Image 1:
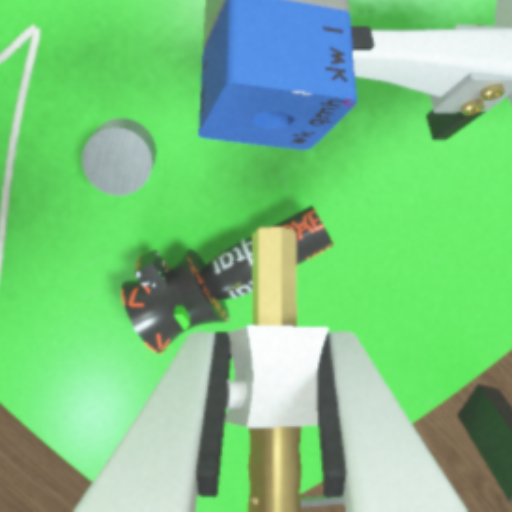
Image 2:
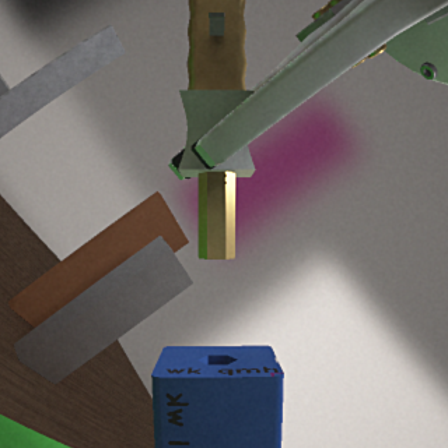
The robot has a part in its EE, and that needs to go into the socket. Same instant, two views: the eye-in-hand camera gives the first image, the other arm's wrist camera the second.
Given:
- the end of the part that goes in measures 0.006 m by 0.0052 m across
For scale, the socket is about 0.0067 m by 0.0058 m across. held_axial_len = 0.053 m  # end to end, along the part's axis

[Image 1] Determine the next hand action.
It's lined up and straight, so push it straight in.
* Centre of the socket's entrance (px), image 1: [273, 120]
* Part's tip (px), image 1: [273, 232]
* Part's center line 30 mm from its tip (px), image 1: [274, 453]
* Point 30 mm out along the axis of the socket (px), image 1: [273, 328]
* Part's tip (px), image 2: [216, 258]
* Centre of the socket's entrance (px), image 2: [217, 359]
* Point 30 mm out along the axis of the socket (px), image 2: [216, 175]
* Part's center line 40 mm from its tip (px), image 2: [216, 23]
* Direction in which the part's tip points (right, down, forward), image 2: [0.00, 1.00, 0.03]
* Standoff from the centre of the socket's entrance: 16.7 mm
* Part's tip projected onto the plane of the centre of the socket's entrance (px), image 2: [217, 359]
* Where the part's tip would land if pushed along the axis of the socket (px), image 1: [273, 120]
